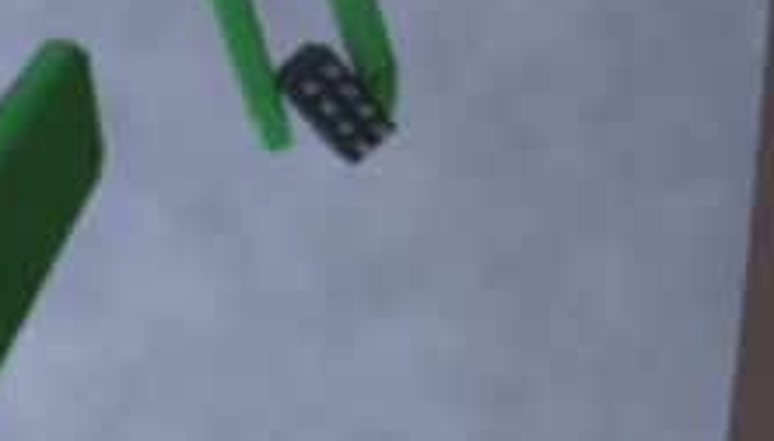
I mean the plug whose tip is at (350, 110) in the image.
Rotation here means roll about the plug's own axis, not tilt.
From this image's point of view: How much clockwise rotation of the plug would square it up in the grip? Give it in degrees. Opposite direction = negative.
+24
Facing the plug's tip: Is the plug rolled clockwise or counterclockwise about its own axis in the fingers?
counterclockwise
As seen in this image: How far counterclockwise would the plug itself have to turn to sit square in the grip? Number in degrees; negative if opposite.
-24
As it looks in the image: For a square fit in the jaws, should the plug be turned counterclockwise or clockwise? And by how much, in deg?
clockwise, 24°
